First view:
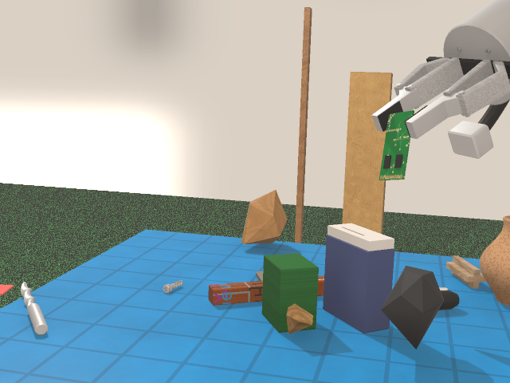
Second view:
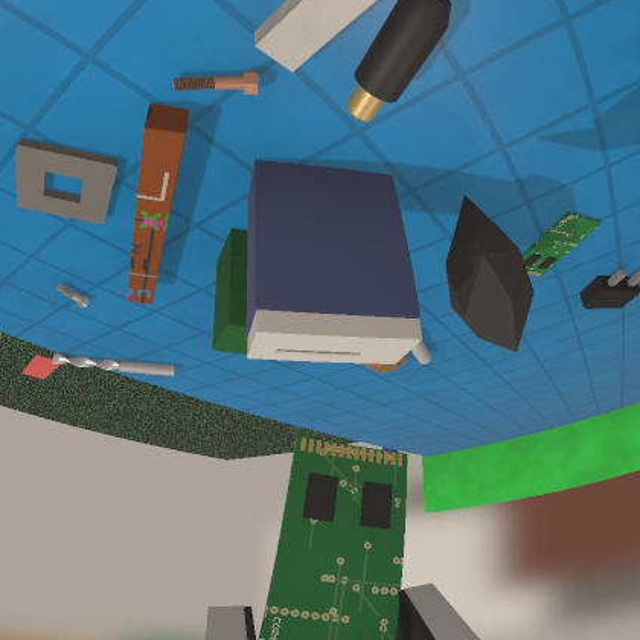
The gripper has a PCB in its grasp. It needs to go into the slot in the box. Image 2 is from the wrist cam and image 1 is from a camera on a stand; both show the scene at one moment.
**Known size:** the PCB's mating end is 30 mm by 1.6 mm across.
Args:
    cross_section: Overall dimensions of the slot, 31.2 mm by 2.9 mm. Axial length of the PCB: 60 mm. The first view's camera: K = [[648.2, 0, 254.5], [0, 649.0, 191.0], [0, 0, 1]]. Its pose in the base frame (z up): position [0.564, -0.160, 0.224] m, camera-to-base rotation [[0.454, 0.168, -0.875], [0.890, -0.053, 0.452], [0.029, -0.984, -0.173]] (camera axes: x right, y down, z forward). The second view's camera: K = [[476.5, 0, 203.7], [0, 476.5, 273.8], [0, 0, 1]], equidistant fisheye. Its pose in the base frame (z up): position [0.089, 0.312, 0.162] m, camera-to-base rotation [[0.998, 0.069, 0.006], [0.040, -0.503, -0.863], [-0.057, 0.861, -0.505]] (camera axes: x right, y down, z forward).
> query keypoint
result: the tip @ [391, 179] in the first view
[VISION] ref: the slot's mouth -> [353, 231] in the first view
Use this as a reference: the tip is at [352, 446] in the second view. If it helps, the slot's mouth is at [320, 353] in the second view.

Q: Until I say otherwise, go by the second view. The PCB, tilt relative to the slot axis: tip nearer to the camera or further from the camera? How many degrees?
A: 17.6° further
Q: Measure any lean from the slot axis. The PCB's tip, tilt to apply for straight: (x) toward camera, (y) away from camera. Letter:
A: x
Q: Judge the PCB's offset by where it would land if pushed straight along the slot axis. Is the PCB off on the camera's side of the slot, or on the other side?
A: the camera's side
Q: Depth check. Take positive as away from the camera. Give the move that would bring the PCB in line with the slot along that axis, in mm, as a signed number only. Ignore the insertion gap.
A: +37.9
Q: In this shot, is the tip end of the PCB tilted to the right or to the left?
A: It's tilted to the right.
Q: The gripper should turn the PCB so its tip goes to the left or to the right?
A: So the tip goes to the left.
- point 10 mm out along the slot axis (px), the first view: [354, 219]
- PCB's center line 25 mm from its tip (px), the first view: [395, 151]
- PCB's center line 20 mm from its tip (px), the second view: [345, 519]
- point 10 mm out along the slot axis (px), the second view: [321, 379]
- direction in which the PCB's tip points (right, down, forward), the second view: [0.23, -0.68, 0.70]
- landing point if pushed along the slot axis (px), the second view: [343, 304]
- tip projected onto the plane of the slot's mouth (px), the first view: [388, 226]
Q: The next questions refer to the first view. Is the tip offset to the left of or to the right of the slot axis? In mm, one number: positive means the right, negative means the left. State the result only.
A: 28.7
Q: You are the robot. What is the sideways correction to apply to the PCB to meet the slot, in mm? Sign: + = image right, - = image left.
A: -28.7 mm
